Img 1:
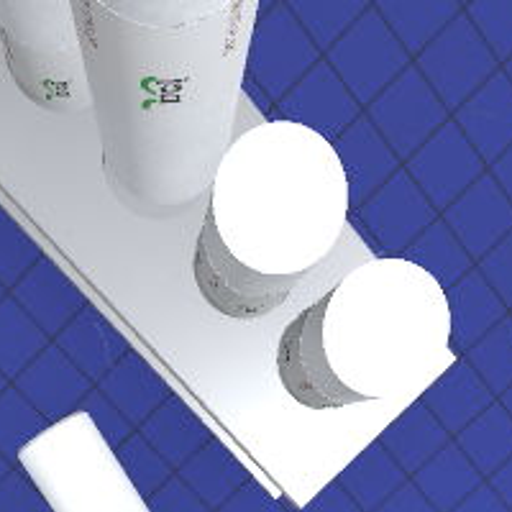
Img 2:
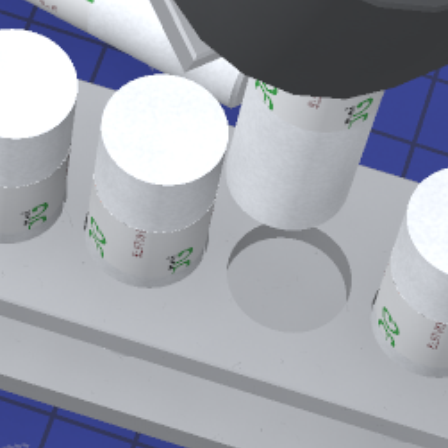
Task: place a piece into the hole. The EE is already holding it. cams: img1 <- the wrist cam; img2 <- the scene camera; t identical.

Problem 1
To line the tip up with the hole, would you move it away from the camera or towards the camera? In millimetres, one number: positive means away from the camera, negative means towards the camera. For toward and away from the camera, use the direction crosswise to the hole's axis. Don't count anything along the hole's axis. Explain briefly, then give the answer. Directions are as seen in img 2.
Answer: Img 2: tip at [287, 178], hole at [289, 276]
Img 1: tip at [165, 135], hole at [157, 158]
Let g be the gap along the axis, d the offset away from img 2's camera, and s the offset to the right in img 2
s ≈ -4.9 mm
In img 2 it looks 16.1 mm out along the axis: 0.48 g + 0.88 d + 0.01 s = 16.1
In img 1 it looks 3.4 mm out along the axis: 0.35 g - 0.72 d + 0.6 s = 3.4
Solving: g = 26.3 mm, d = 4.0 mm
So: -4.0

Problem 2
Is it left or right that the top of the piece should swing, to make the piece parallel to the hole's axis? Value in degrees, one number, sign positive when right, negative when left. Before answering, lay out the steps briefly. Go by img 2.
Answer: Tip at [287, 178]
20 mm back along its center line: [305, 117]
If it were straight, that would be at [302, 118]
The difference has a component of 2.9 px right
At about 6.01 px/mm, that's 2.9 / 6.01 = 0.5 mm
Its top leans asin(0.5 / 20) = 1° that way, so its tip points left
So: -1
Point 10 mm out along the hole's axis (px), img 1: [158, 136]
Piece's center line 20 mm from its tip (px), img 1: [164, 68]
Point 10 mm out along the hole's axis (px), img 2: [296, 249]
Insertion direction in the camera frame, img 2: [-0.07, 0.48, 0.88]
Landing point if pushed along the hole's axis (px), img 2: [268, 249]
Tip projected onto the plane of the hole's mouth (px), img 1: [161, 193]
